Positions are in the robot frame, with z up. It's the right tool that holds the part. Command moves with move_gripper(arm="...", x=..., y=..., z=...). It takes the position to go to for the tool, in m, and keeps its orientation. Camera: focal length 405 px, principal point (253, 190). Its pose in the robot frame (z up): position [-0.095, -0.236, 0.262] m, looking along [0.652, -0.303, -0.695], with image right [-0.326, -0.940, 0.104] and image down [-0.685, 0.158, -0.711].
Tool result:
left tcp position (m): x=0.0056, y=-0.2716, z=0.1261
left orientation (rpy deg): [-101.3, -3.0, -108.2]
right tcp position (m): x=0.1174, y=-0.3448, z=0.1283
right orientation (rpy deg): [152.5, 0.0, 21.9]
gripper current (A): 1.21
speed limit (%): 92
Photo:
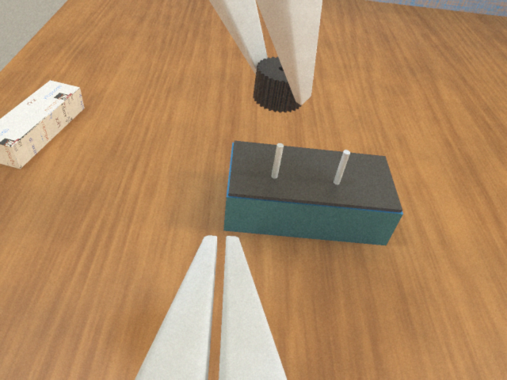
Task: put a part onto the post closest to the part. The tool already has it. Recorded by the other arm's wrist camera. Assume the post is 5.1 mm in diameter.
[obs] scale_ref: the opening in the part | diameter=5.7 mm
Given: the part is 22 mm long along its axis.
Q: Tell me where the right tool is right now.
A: x=0.1174, y=-0.3448, z=0.1283
